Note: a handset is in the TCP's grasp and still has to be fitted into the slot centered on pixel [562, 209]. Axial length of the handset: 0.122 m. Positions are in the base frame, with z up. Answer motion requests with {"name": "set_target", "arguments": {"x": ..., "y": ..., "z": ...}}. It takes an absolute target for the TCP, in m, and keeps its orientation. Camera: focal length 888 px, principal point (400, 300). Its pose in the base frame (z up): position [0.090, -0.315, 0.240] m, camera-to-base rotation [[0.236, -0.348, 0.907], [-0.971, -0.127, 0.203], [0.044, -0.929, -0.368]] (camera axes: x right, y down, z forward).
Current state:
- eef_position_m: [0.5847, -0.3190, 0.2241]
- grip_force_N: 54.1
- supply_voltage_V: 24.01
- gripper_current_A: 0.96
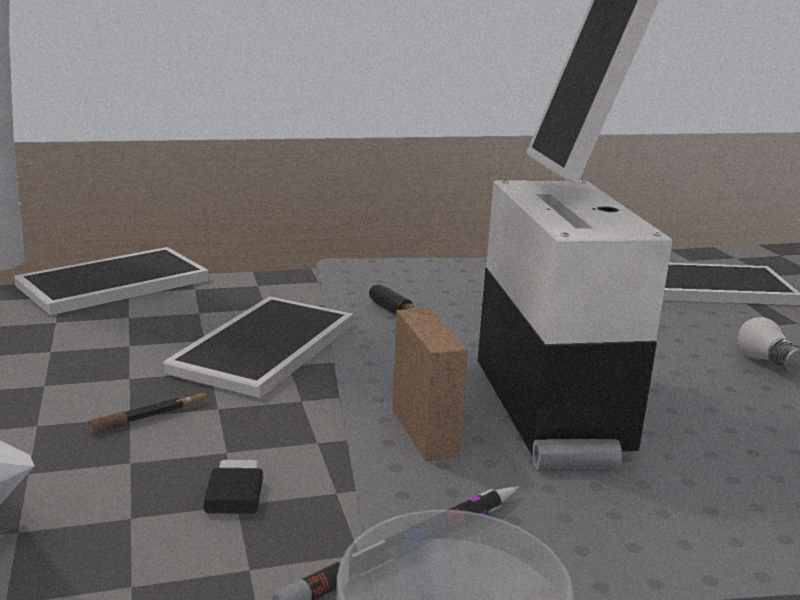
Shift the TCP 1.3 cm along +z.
{"name": "set_target", "arguments": {"x": 0.5847, "y": -0.3190, "z": 0.2371}}
